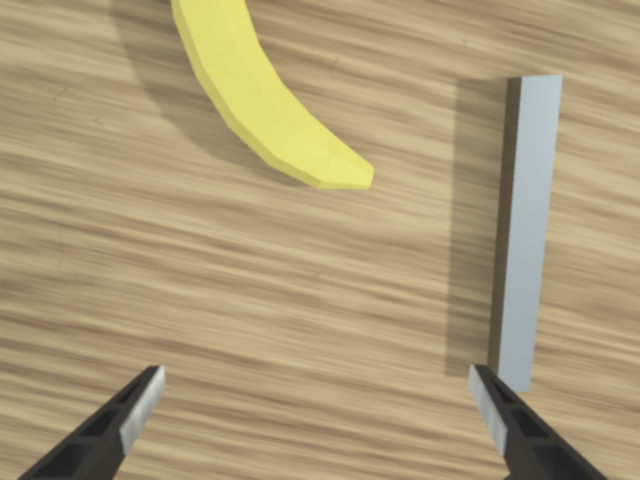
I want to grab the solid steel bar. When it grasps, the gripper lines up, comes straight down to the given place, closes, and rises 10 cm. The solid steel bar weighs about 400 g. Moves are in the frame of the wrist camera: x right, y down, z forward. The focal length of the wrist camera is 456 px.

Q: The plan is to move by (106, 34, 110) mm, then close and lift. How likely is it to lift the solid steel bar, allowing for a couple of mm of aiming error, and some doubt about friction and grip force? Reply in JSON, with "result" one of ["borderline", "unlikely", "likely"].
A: {"result": "borderline"}

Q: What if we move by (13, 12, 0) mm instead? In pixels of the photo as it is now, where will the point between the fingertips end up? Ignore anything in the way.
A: (359, 415)

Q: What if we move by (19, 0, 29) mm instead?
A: (367, 352)

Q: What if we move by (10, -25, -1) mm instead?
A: (347, 294)

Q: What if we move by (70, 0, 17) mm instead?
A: (520, 361)

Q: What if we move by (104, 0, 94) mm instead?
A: (520, 321)
